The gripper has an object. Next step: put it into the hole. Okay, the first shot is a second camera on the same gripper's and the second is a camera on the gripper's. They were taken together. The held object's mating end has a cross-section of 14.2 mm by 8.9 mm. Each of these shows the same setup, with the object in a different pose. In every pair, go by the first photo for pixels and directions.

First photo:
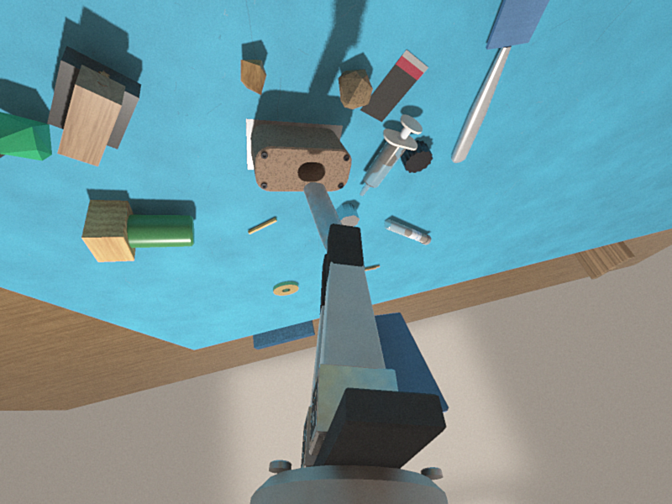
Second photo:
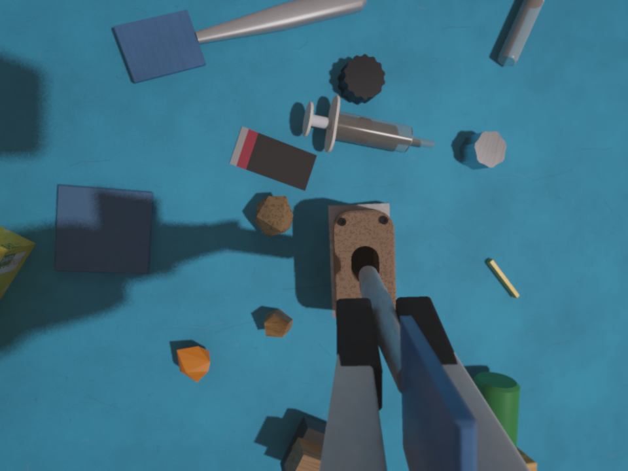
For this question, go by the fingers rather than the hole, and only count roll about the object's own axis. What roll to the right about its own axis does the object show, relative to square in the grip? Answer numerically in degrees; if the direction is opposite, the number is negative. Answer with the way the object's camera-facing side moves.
0

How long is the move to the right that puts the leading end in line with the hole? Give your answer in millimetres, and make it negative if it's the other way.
3.0

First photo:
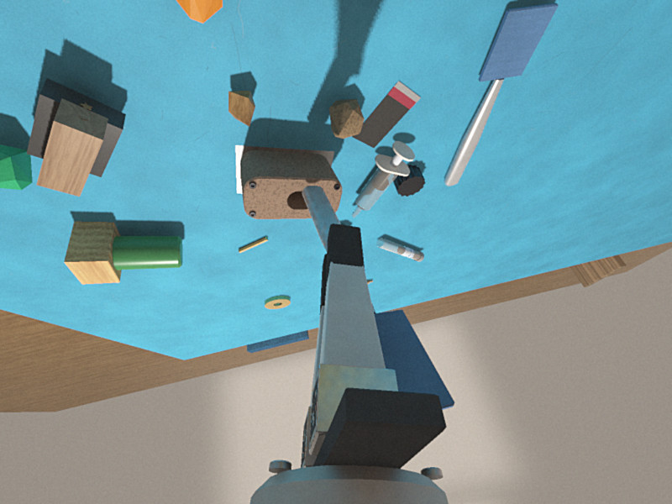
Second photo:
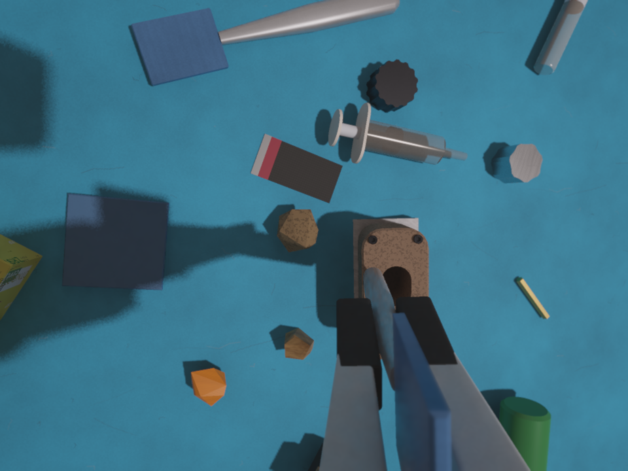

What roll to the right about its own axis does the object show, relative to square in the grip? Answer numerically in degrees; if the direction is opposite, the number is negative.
0

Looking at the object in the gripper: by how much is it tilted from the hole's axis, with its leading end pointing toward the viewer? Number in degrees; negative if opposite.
-2

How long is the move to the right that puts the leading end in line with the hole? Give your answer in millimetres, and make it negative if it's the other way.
-9.1

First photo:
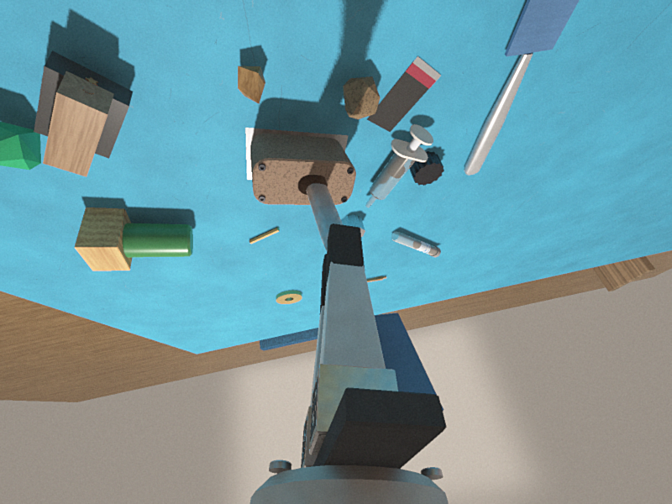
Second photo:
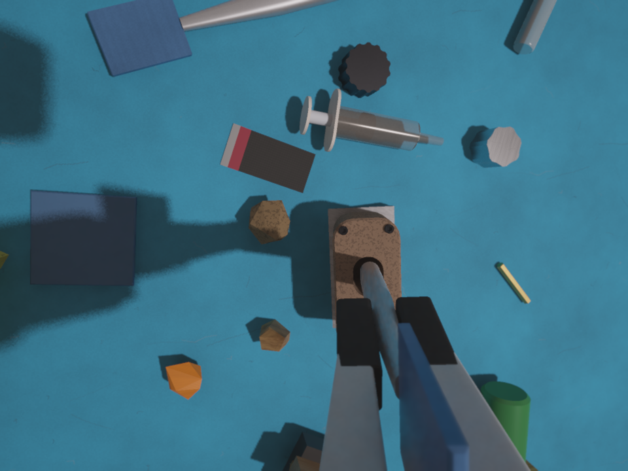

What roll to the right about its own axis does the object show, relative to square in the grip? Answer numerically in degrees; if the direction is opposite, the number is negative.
0

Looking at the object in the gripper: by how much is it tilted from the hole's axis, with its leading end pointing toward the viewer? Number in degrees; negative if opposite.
0

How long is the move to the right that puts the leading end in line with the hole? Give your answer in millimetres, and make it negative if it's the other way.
-1.4

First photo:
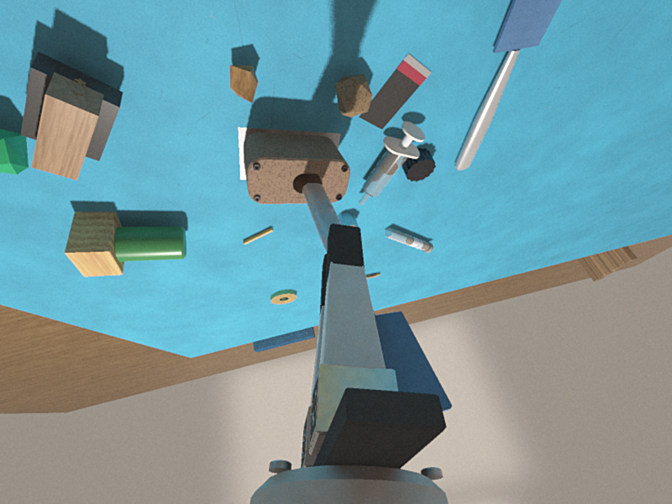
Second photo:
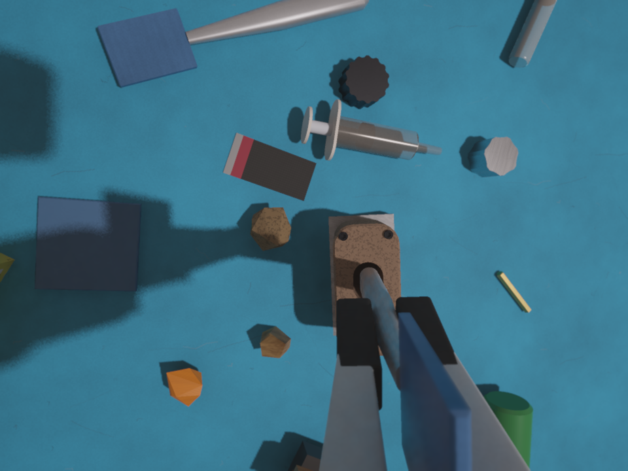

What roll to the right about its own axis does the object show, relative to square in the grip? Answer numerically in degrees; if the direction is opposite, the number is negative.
0

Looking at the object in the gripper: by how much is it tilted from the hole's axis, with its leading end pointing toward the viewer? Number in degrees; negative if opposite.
0

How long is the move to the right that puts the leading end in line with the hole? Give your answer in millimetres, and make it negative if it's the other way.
-1.6
